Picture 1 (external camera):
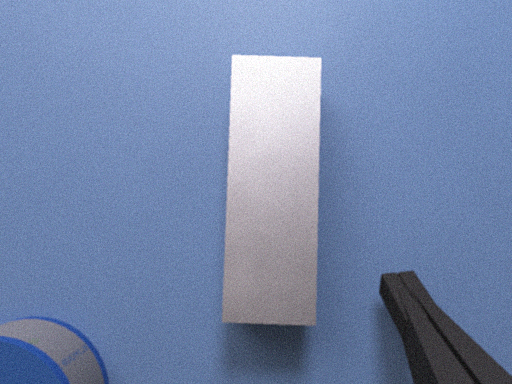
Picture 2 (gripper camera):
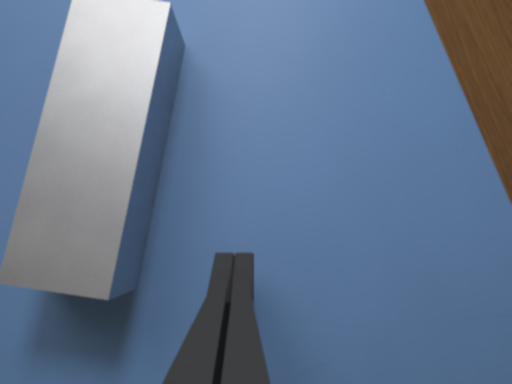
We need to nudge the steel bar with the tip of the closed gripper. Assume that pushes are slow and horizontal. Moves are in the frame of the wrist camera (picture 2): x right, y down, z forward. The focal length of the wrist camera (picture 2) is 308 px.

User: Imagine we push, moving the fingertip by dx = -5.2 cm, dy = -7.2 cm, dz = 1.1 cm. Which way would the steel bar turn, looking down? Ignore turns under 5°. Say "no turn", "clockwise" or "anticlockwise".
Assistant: anticlockwise

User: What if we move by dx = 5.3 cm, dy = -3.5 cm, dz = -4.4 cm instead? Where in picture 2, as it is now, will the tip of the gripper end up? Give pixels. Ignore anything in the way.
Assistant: [398, 184]
